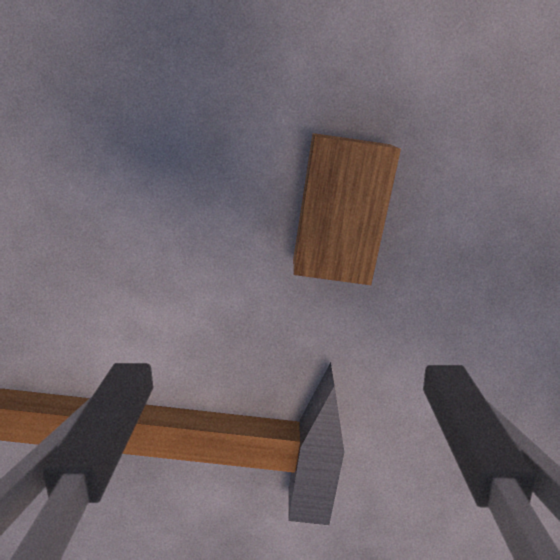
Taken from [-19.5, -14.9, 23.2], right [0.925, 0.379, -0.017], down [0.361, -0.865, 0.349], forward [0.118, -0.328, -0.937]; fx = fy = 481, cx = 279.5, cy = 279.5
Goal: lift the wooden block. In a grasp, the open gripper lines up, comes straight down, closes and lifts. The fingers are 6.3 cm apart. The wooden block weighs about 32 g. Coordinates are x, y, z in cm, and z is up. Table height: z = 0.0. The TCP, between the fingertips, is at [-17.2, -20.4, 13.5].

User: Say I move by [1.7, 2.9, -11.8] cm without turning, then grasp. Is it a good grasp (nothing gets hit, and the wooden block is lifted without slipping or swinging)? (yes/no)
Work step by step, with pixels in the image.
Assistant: Open fingertips: [277, 197] and [418, 197]
Their height above the table: 1.7 cm
Way in: clear.
The fingers overlap it by 0.6 cm from their tips.
Width at the pads: 3.7 cm
Once gripped, the pads press on it about 10° from head-on.
Weight: about 32 g
Center of mass: [341, 209], 0.7 cm horizontally from the middle of where it's gripped
The pads can hold that.
Answer: yes
